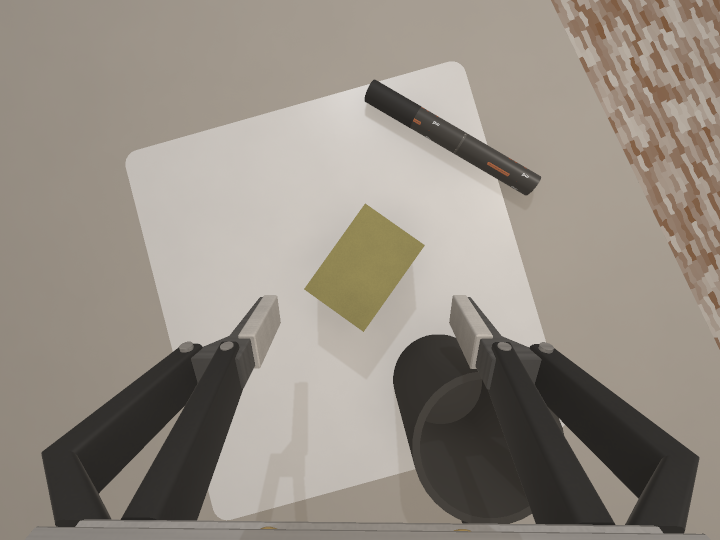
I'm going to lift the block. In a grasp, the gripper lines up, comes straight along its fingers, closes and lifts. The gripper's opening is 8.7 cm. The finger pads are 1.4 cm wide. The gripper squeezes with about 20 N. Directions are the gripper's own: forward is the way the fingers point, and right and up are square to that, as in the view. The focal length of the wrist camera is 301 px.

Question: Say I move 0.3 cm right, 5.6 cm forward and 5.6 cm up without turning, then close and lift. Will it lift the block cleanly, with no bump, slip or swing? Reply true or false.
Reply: false

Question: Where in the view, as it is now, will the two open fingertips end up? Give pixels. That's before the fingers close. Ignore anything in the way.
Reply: (297, 181) and (441, 180)

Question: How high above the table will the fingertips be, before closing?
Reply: 4.9 cm
